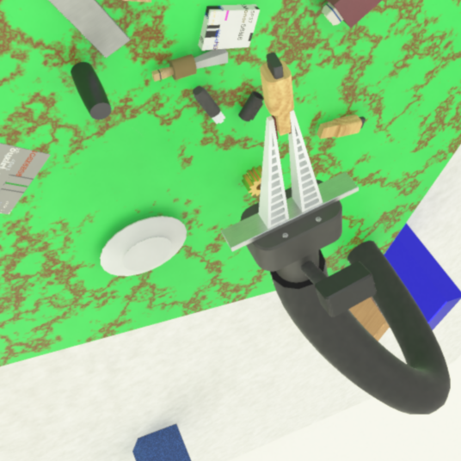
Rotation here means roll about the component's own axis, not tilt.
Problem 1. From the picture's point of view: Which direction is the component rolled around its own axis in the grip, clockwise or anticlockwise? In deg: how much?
8° clockwise

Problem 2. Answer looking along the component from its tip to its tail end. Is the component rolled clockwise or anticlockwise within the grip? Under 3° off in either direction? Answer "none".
clockwise

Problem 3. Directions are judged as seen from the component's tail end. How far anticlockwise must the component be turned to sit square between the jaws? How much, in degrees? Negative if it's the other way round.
-8

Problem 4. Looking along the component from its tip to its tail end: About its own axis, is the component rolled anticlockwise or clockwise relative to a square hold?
clockwise
